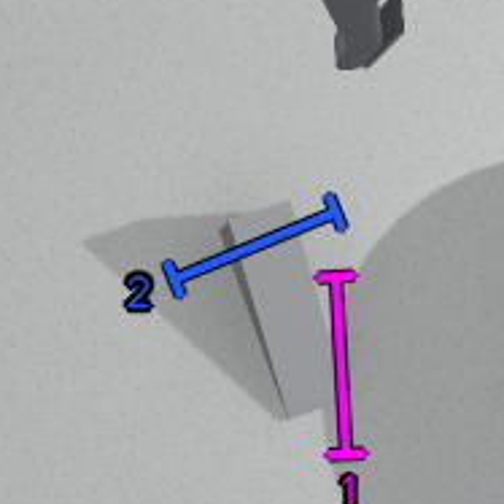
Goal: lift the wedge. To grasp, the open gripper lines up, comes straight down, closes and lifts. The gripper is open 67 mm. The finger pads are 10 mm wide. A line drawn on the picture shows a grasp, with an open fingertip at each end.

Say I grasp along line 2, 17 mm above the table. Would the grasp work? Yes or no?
Yes
